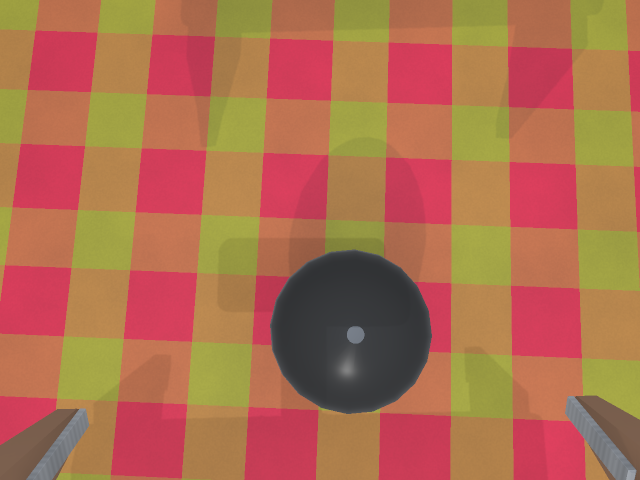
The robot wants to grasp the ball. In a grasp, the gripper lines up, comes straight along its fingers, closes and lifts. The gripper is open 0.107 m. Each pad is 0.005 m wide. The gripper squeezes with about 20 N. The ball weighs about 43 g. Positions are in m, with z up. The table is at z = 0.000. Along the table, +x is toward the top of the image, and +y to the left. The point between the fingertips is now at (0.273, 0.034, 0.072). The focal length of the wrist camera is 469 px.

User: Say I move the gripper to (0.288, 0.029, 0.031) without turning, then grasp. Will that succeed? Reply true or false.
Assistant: true

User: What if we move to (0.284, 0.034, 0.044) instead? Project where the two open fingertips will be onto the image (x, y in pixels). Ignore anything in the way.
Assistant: (139, 353) and (512, 343)

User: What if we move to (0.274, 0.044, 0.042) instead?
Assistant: (106, 389) and (478, 379)

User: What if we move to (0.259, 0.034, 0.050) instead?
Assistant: (125, 451) and (527, 441)

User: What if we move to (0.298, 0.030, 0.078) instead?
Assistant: (101, 303) and (591, 290)
